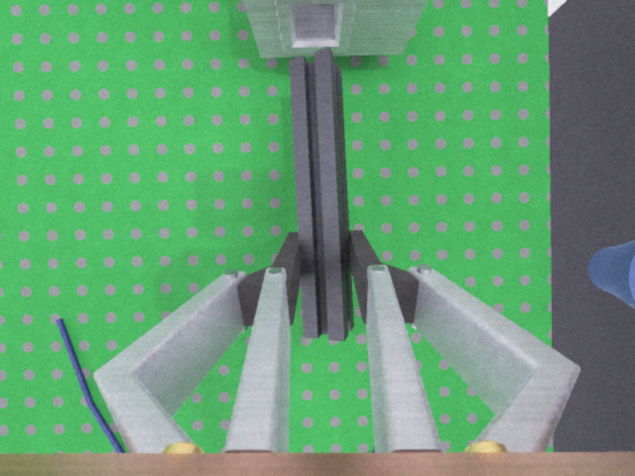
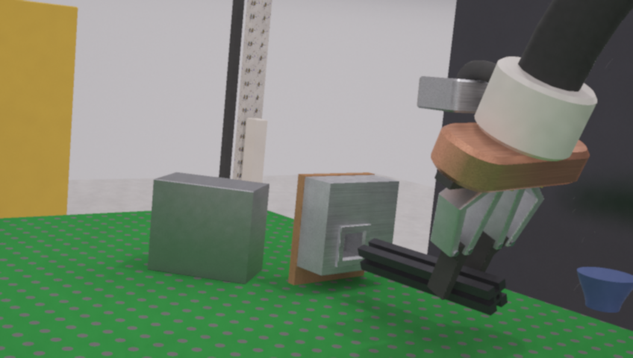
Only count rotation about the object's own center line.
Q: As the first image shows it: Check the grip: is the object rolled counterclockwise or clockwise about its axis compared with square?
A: Counterclockwise
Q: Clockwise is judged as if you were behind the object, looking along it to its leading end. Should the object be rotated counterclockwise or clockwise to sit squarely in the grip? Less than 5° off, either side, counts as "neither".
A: Clockwise
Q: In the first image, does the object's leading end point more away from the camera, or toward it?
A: Away
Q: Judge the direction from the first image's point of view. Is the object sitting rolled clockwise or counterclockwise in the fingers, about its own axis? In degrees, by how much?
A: 19° counterclockwise
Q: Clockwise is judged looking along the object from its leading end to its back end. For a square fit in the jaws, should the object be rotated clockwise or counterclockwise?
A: Counterclockwise
